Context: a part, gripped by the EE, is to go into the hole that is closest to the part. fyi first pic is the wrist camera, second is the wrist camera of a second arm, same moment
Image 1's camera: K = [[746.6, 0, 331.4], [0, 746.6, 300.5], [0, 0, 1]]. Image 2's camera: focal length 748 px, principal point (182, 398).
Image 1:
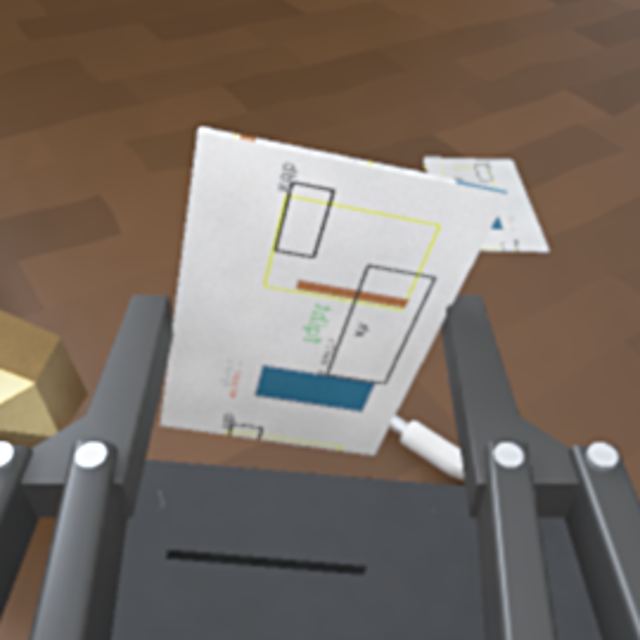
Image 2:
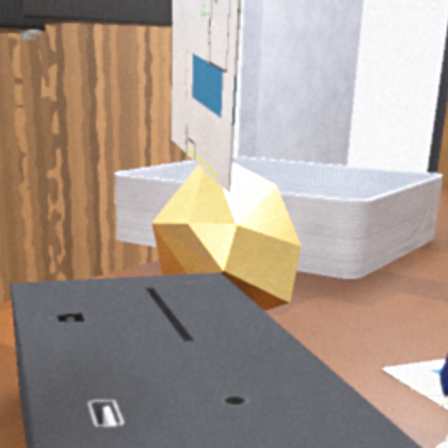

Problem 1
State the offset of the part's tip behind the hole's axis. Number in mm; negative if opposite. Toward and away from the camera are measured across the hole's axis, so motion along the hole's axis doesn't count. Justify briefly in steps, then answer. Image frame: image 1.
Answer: Image 1: bottom at (269, 439), hole at (266, 562)
Image 2: bottom at (198, 164), hole at (167, 311)
Let g be the gap along the axis, d the offset away from image 1's camera, and s the offset to the right in image 1
s ≈ 0.2 mm
In image 1 it looks 28.9 mm out along the axis: 0.46 g + 0.89 d = 28.9
In image 2 it looks 43.2 mm out along the axis: 0.95 g + 0.09 d - 0.28 s = 43.2
Solving: g = 44.6 mm, d = 9.4 mm
So: 9.4

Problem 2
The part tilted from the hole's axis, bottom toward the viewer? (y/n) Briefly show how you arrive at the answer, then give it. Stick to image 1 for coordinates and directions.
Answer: If it were straight, the part would be seen about 36° from end-on
It's seen about 34° from end-on
Its top leans 36 - 34 = 2° toward the viewer, so its bottom points away from the viewer
So: no

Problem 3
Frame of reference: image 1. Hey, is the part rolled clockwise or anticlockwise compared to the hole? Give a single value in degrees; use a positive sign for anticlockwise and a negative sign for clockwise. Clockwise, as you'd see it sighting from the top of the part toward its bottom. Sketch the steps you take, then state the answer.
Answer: Across its bottom, its midline runs from (166, 424) to (368, 453)
Matched to the hole, that would run from (167, 420) to (368, 457)
So it's rolled about 3° anticlockwise
So: 3
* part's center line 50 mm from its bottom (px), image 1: (312, 304)
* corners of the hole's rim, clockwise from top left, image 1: (167, 549), (365, 565), (365, 575), (165, 558)
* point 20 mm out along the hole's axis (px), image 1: (267, 525)
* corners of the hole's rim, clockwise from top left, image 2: (145, 288), (153, 287), (194, 340), (184, 341)
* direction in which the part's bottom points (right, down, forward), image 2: [-0.02, 0.83, 0.56]
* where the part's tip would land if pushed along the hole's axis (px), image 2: (195, 309)
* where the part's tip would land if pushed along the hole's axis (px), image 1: (267, 531)

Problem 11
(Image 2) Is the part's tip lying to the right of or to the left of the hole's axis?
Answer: right

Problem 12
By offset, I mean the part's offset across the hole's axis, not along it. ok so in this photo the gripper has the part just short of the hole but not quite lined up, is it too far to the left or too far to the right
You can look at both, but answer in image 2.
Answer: too far to the right
